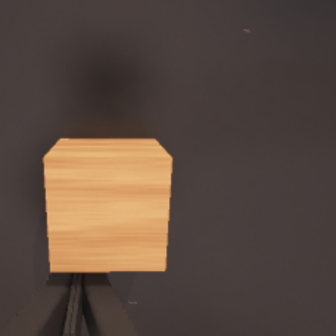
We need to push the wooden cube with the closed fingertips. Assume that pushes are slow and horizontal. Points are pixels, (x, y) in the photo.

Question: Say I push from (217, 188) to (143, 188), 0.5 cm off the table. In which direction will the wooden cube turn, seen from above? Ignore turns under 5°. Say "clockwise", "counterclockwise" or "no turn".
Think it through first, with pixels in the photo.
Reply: In the photo, it goes mostly left.
The center of mass is at (108, 199). Projected to the push's height, it's at (107, 188).
The push's line passes through the center of mass.
Pushing left, through the center of mass, slides it with almost no turn.
Answer: no turn
